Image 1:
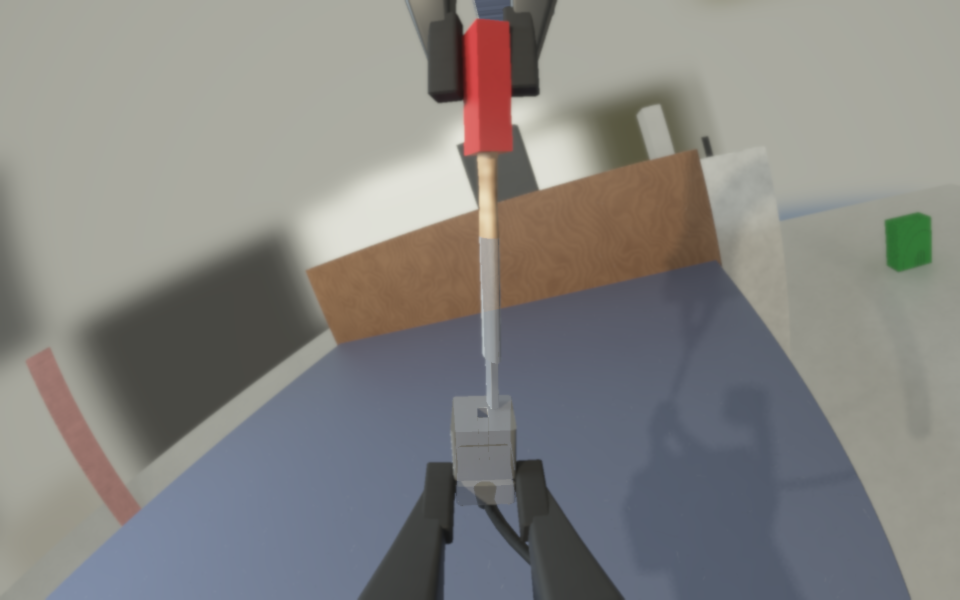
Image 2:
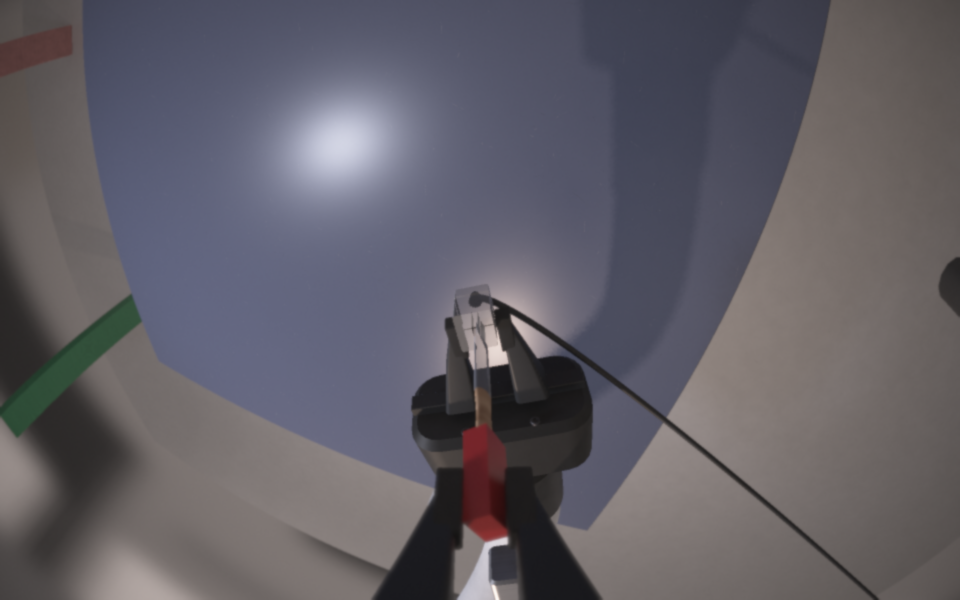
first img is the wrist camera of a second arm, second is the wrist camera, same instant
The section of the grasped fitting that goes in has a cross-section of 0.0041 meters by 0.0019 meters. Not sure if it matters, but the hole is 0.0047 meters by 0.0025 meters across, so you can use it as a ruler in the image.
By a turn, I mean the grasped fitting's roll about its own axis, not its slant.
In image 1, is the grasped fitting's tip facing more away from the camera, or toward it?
away

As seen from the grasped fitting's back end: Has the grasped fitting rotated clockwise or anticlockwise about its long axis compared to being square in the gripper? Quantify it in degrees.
anticlockwise, 27°
